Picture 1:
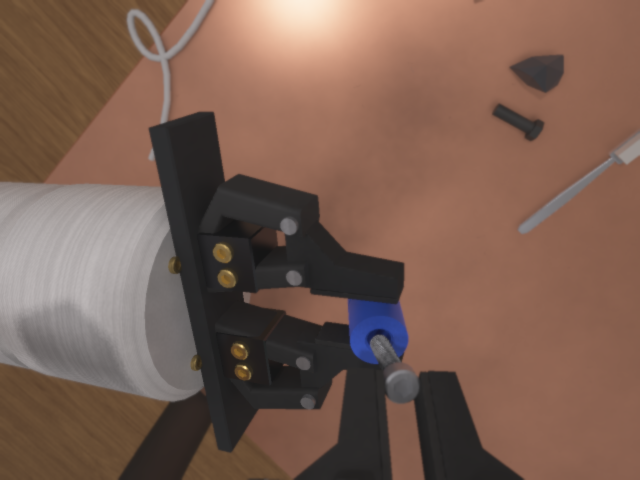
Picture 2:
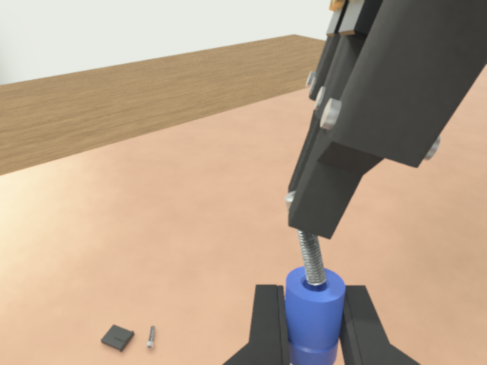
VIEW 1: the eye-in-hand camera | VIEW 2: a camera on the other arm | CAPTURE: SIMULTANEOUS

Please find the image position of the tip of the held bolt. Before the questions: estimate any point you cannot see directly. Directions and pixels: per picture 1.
(379, 343)
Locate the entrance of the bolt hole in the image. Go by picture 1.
(379, 340)
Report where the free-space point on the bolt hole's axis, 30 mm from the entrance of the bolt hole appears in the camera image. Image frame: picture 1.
(393, 429)
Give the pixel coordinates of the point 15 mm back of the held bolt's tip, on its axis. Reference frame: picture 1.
(393, 369)
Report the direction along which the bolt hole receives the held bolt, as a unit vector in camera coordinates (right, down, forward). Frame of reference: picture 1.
[0.02, -0.41, 0.91]
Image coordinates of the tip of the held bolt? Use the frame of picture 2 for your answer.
(316, 280)
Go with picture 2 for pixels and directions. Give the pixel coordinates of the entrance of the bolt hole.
(315, 282)
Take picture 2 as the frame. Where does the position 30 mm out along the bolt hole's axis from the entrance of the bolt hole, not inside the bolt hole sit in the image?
(324, 173)
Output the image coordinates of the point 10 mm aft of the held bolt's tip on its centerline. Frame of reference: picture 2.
(309, 245)
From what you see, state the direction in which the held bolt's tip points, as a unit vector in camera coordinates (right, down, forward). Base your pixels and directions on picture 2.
[0.22, 0.95, 0.24]
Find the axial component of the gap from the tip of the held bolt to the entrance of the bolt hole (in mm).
1
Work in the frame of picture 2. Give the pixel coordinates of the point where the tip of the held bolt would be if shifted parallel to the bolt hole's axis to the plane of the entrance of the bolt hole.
(316, 282)
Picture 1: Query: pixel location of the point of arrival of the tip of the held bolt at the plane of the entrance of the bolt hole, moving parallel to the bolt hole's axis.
(379, 341)
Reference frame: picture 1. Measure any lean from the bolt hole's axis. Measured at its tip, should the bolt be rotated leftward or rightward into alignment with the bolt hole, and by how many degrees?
Rightward, 8°
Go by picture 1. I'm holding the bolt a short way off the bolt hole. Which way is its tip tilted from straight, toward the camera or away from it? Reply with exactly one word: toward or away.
away
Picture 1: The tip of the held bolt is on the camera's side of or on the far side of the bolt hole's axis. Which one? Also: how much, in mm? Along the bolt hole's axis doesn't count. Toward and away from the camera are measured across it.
0 mm
